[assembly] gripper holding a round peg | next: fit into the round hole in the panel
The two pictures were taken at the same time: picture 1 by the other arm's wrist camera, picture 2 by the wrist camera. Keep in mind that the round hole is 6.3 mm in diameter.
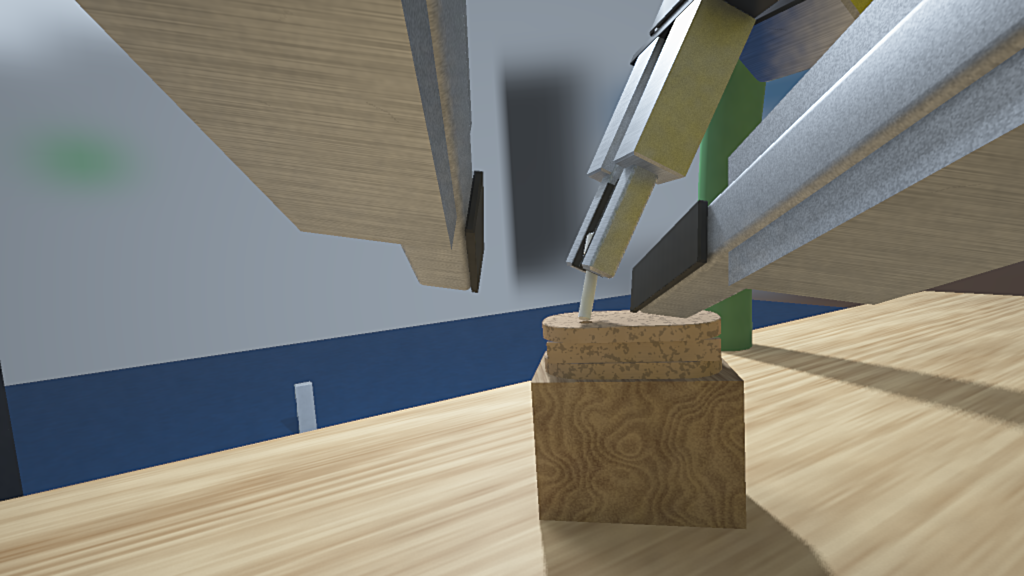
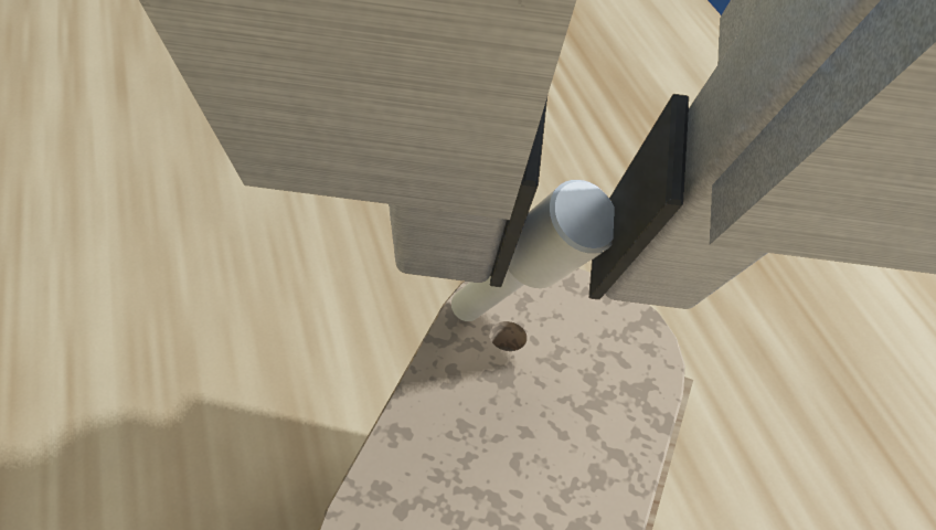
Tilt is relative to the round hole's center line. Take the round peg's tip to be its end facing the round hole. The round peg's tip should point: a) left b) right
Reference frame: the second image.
b
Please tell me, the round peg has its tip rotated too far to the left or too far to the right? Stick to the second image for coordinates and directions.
Too far to the left.
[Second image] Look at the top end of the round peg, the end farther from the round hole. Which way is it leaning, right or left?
Right
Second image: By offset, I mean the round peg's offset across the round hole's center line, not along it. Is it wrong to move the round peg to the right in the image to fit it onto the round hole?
No
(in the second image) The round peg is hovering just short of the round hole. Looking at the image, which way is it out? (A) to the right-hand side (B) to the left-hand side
B
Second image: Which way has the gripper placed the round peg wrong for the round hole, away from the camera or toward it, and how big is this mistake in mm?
Away from the camera, 2.3 mm.
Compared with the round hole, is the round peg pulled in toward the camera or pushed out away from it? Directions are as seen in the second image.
Pushed out
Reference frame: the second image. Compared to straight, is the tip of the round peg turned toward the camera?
No
